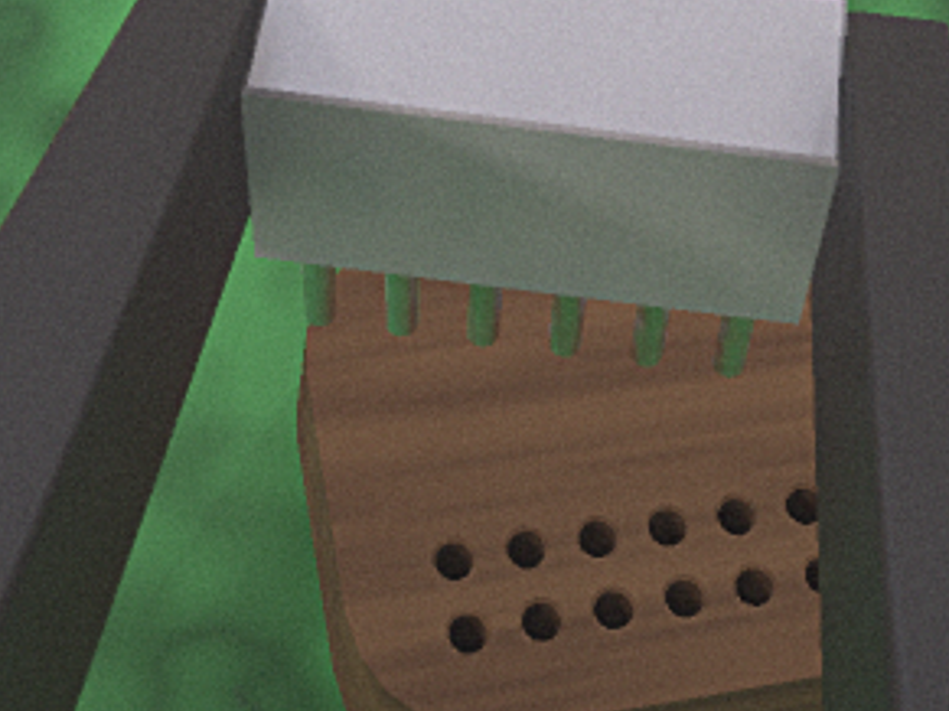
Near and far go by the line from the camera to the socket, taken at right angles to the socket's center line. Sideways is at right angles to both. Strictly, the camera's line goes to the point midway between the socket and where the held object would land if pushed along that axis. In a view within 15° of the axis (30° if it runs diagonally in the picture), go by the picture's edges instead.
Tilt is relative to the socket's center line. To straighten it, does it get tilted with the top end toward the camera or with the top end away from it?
Top toward

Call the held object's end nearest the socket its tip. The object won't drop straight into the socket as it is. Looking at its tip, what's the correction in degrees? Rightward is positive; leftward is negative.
-6°

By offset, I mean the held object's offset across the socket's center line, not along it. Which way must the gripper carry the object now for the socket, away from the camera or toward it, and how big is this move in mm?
Toward the camera, 4 mm.

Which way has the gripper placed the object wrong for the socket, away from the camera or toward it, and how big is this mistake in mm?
Away from the camera, 4 mm.

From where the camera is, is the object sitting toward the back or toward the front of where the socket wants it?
back

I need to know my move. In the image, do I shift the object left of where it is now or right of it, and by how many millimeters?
Right of it, 13 mm

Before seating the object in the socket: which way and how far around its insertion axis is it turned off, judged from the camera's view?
clockwise 19°

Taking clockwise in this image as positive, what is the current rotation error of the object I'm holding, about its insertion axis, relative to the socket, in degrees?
+19°
